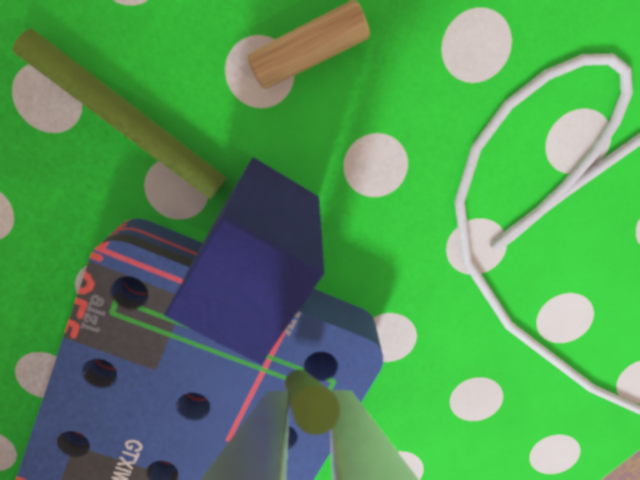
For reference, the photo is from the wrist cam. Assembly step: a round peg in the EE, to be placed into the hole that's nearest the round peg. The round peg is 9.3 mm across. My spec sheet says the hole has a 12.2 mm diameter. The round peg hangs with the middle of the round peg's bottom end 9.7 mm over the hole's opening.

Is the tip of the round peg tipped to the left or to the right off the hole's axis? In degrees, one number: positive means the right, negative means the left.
-4
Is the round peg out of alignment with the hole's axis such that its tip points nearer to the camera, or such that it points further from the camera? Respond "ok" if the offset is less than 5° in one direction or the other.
further
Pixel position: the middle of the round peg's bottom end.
[298, 383]
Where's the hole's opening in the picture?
[320, 366]
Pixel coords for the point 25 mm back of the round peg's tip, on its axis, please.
[302, 389]
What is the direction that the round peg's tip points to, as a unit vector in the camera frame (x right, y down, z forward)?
[-0.09, 0.21, 0.97]
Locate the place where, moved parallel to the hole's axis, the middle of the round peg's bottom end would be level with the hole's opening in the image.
[298, 366]
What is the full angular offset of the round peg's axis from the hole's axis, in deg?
34
